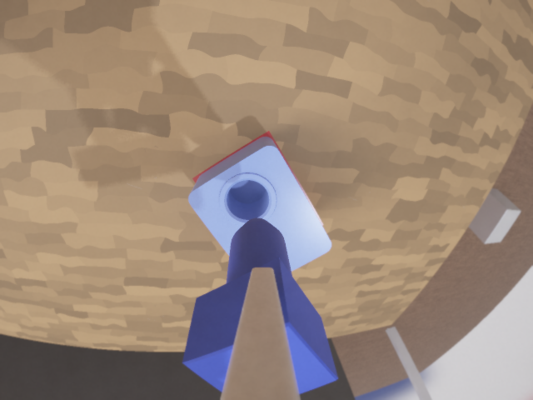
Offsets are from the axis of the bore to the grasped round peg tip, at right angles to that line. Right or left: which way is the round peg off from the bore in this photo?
It's off to the right.

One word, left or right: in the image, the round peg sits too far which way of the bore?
right

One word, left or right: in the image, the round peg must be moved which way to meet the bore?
left
